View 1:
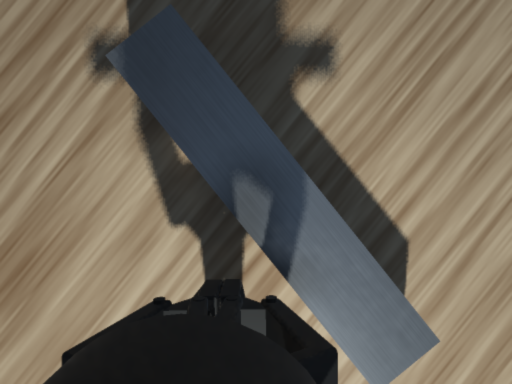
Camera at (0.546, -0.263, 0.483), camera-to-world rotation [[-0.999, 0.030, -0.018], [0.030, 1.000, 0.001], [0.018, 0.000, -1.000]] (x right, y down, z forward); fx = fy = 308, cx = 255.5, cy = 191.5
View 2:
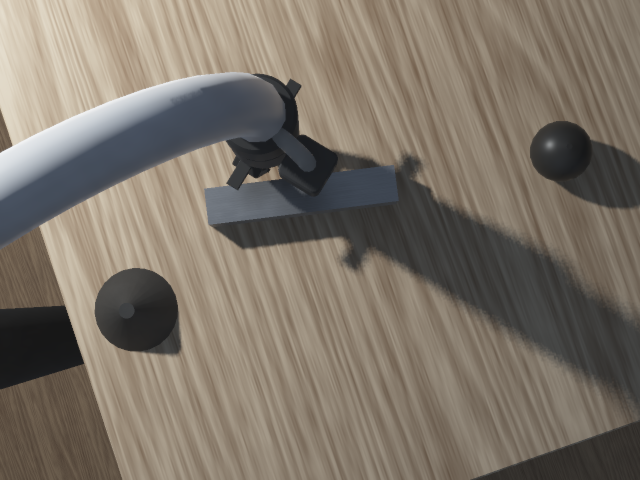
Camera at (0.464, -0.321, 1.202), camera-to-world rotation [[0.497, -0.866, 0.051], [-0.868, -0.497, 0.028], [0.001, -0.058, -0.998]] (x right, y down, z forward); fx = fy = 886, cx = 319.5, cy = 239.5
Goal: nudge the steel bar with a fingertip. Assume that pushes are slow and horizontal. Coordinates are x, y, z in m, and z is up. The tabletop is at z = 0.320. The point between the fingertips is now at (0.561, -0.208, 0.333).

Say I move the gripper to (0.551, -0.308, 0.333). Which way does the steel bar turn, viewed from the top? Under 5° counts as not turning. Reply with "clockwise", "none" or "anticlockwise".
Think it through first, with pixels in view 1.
The push goes from (223, 305) to (237, 99).
In view 1, it goes mostly up.
The center of mass is at (271, 198).
The push's line passes left of the center of mass.
Pushing up, left of the center of mass, turns it clockwise.
Answer: clockwise
